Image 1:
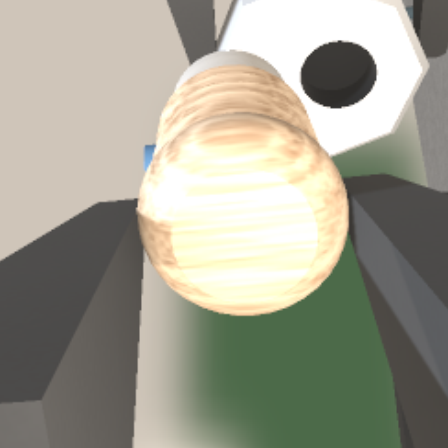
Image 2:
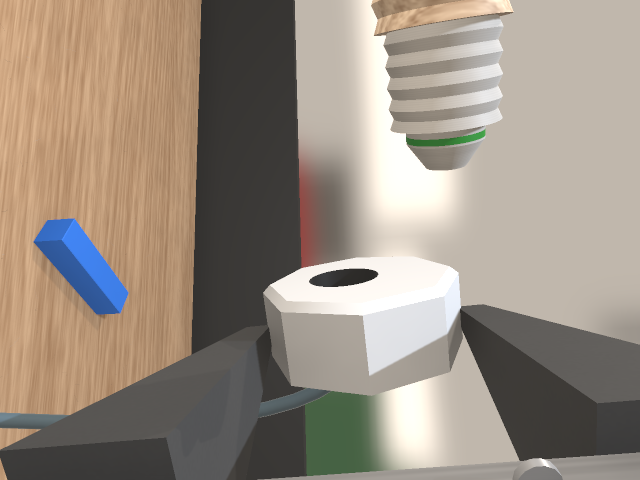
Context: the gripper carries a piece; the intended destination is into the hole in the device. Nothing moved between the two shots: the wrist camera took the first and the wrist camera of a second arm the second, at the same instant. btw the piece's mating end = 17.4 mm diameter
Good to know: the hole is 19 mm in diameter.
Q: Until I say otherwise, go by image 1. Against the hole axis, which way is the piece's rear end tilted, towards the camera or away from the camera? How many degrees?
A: Towards, 12 deg
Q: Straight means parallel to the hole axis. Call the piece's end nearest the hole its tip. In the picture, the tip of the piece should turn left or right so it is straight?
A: right
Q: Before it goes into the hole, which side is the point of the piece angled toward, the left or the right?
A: It's angled toward the left.
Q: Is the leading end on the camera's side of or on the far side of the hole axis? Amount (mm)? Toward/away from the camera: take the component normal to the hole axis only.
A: Camera's side, 14.5 mm
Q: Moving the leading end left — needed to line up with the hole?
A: No
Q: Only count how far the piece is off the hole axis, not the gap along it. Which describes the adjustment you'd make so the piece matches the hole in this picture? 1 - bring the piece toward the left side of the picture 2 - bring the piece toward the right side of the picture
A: 2
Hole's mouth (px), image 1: [338, 75]
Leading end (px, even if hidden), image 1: [229, 94]
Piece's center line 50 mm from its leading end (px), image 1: [238, 180]
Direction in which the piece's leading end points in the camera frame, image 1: [0.08, -0.22, 0.97]
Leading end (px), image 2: [446, 165]
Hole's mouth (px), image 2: [343, 277]
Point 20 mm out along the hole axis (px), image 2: [335, 204]
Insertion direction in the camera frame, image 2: [0.12, 0.98, 0.17]
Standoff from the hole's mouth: 26.8 mm
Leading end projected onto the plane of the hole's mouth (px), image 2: [453, 276]
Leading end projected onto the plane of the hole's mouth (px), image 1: [227, 42]
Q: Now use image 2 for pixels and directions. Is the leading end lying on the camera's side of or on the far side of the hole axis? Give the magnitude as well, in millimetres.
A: Camera's side, 8.3 mm
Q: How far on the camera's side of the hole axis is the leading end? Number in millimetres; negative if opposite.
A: +8.3
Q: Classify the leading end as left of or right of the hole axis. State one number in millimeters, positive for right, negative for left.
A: +28.0
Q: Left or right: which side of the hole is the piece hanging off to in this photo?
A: right
